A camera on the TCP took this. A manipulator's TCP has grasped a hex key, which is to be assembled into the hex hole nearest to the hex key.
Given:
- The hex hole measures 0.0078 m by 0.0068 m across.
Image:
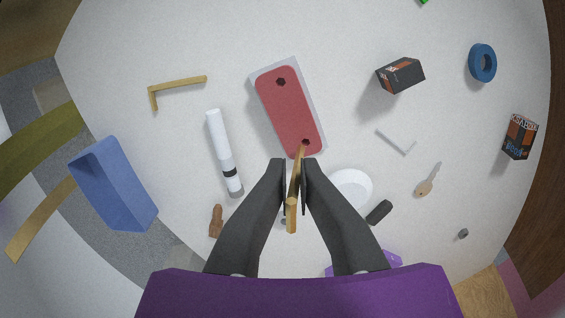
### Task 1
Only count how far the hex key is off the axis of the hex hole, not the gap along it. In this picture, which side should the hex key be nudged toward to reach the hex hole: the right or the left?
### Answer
It should be nudged toward the right.
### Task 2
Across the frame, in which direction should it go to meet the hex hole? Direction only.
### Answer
right
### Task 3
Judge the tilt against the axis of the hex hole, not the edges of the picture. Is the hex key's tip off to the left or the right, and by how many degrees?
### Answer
The right, 5°
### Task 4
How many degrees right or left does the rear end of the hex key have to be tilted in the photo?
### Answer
5° right.
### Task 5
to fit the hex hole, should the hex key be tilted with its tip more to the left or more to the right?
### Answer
left
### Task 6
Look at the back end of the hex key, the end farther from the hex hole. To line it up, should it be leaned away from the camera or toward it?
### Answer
Toward it
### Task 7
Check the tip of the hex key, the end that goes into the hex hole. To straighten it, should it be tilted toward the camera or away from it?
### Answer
Away from it
